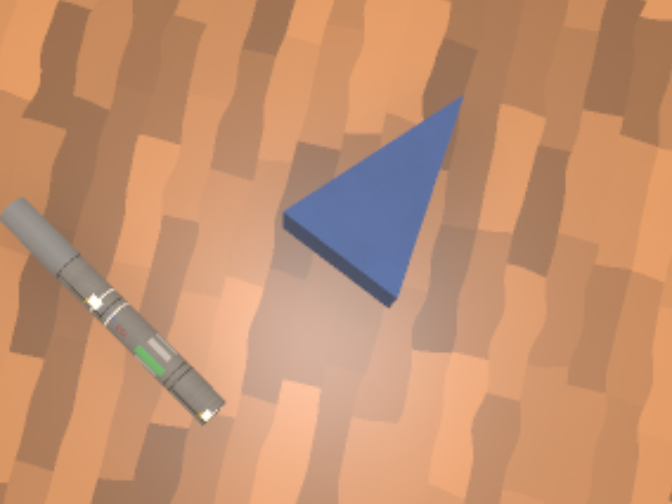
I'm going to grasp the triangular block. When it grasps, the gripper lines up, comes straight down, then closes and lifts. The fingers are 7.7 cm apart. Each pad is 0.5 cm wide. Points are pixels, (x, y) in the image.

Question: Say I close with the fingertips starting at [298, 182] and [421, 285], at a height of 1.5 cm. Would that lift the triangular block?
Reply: Yes.
